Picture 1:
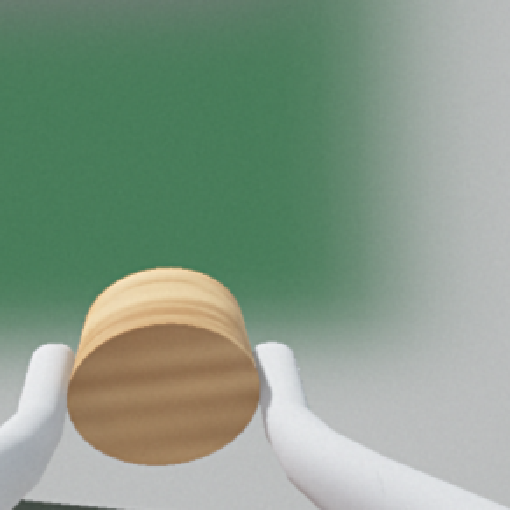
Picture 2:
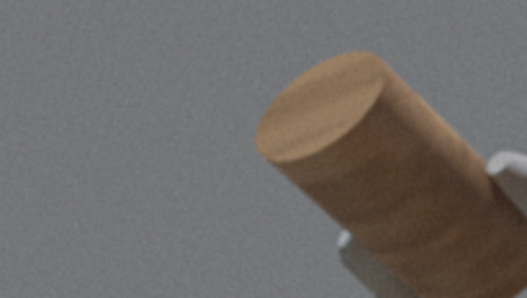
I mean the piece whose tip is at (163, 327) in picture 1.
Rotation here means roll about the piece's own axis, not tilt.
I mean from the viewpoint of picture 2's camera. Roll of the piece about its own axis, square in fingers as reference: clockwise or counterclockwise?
clockwise
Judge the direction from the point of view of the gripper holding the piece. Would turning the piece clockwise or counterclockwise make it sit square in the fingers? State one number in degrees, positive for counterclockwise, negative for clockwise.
-7
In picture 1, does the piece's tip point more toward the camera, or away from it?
away
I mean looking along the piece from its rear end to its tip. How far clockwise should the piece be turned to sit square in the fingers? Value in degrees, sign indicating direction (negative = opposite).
7
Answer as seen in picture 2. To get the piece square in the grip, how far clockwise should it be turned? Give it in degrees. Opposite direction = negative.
-7
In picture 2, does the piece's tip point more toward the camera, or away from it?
toward
